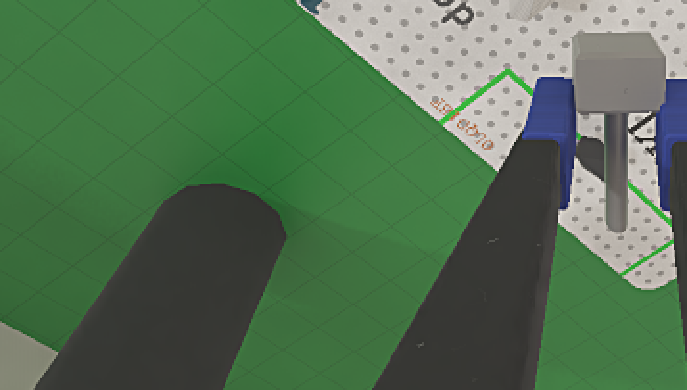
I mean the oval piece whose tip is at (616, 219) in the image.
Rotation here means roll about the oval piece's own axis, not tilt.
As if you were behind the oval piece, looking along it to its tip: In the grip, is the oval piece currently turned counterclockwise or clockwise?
counterclockwise

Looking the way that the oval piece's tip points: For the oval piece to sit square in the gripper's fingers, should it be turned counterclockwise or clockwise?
clockwise
